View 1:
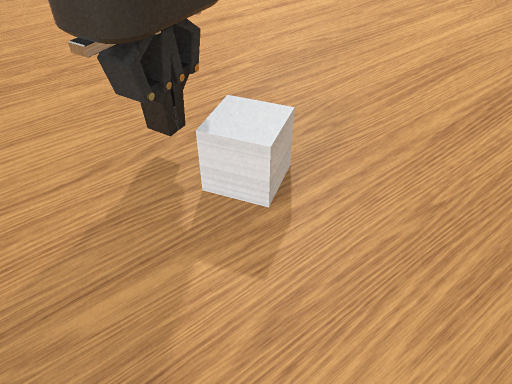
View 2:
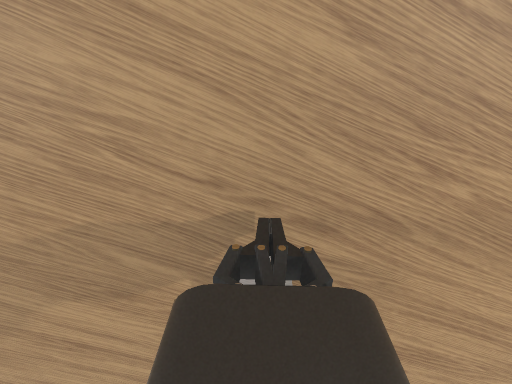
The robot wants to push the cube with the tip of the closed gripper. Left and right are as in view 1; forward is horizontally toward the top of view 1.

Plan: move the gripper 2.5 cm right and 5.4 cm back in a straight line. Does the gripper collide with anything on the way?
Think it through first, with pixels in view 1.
Path of the gripper's tip: (166, 126) to (195, 179)
Height above the table: 1.8 cm to 1.8 cm
After 3.7 cm, a finger hits the cube at (209, 115).
Answer: Yes.
